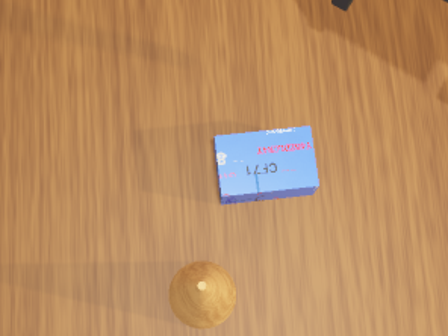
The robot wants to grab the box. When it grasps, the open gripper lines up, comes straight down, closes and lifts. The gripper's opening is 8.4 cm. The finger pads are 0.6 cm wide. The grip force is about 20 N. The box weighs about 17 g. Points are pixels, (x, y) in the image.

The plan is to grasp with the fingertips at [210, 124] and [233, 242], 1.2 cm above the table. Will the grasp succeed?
Yes.
